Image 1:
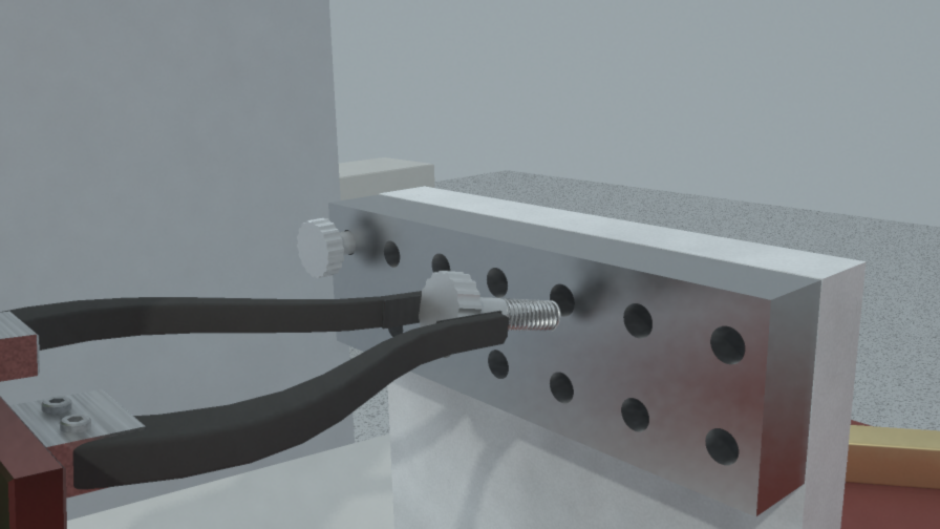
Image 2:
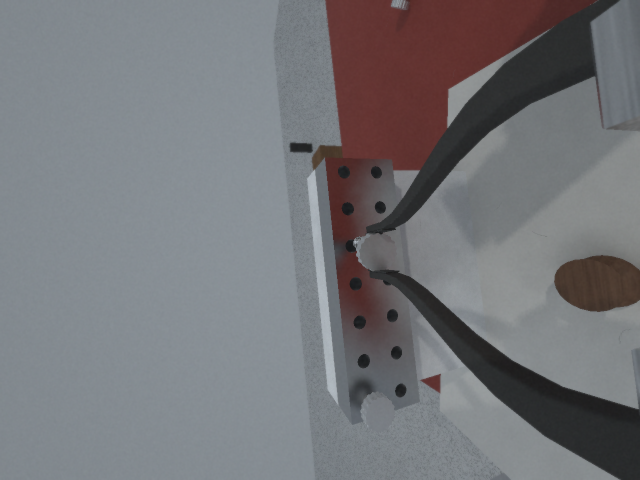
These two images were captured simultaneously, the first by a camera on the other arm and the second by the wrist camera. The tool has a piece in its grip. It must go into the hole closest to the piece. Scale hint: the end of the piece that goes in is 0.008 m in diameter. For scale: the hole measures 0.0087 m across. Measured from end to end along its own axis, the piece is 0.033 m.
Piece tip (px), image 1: [551, 316]
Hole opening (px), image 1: [562, 300]
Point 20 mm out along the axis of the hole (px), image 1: [506, 317]
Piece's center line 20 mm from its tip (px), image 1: [485, 313]
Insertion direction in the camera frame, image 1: [0.74, -0.18, 0.64]
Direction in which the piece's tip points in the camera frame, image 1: [0.85, 0.06, 0.53]
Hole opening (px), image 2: [351, 246]
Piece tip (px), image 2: [359, 242]
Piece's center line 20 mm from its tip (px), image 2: [369, 248]
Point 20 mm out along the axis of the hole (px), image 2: [367, 243]
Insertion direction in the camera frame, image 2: [-0.30, 0.07, 0.95]
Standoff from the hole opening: 5 mm
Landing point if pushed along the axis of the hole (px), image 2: [355, 243]
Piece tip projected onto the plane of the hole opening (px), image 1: [566, 311]
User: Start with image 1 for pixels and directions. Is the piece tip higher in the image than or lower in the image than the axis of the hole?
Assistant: Lower
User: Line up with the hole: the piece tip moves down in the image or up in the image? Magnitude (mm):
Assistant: 3 mm up
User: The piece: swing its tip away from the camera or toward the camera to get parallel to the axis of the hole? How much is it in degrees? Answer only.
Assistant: 5.5° away
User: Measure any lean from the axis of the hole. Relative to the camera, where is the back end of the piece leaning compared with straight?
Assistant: Away from the camera
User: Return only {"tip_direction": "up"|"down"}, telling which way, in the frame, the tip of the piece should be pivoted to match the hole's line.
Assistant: {"tip_direction": "up"}
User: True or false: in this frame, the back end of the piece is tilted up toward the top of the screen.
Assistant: True
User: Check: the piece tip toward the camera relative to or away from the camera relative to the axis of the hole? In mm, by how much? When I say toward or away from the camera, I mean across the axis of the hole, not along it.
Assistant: 0 mm
